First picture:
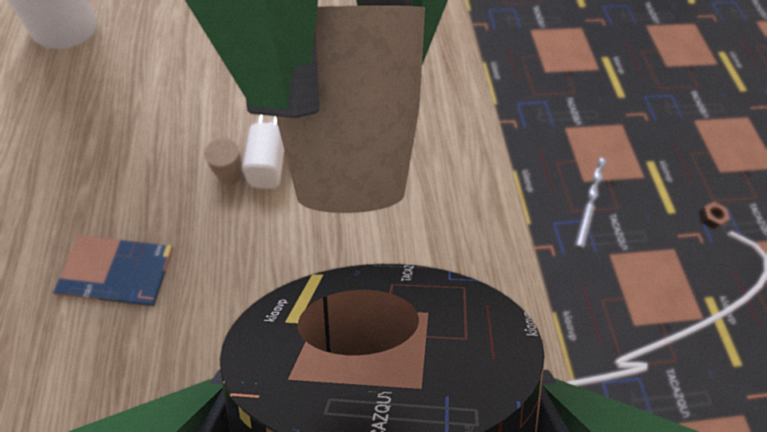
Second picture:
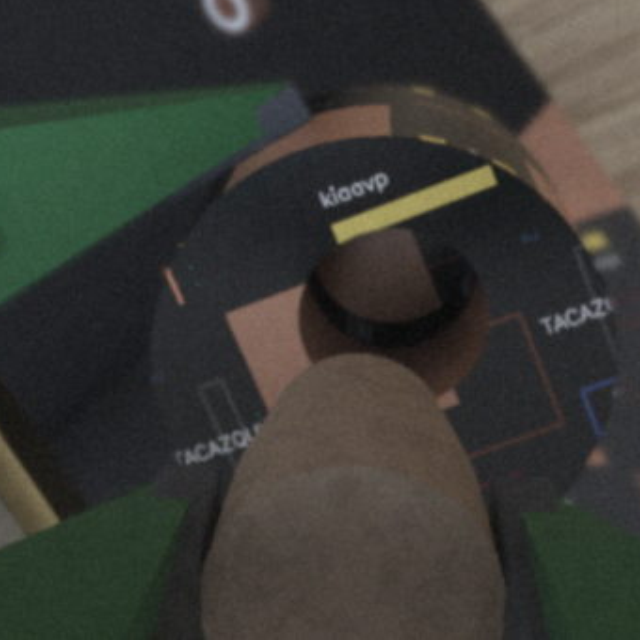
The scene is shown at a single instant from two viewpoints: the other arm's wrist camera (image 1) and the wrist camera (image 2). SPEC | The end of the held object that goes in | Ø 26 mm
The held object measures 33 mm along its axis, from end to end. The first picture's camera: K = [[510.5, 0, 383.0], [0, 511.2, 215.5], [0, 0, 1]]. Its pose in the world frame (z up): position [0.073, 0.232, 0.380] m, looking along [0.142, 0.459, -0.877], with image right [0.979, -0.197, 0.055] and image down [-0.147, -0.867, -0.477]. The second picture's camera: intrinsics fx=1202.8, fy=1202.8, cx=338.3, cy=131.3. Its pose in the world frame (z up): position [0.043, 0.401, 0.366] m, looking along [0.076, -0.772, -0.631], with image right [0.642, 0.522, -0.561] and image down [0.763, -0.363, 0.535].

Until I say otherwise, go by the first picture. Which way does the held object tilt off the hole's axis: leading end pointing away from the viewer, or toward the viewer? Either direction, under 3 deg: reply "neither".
neither
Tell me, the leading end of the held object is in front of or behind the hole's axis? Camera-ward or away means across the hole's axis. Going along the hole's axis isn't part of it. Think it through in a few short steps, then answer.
The first picture: leading end at (351, 195), hole at (358, 319)
The second picture: leading end at (357, 435), hole at (393, 319)
Let g be the gap along the axis, d the offset away from the first picture's camera, and s the offset to the right in the first picture
s ≈ -0.4 mm
In the first picture it looks 23.3 mm out along the axis: 0.85 g + 0.52 d = 23.3
In the second picture it looks -4.5 mm across the axis (right is positive): 0.85 d + 0.52 s = -4.5
Solving: g = 30.5 mm, d = -5.0 mm
Final answer: In front
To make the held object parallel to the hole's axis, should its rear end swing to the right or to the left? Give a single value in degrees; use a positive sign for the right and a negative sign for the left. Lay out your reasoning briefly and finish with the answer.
Leading end at (351, 195)
30 mm back along its center line: (344, 27)
If it were straight, that would be at (343, 27)
The difference has a component of 0.5 px to the right
At about 5.86 px/mm, that's 0.5 / 5.86 = 0.1 mm
Its rear end leans asin(0.1 / 30) = 0° that way
Final answer: 0
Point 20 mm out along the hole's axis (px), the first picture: (355, 235)
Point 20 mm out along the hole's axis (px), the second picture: (394, 378)
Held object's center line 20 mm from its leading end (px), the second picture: (354, 528)
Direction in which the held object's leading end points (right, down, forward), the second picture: [0.03, -0.22, 0.98]
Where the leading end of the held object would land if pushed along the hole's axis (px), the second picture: (361, 335)
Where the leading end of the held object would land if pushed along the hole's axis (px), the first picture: (357, 332)
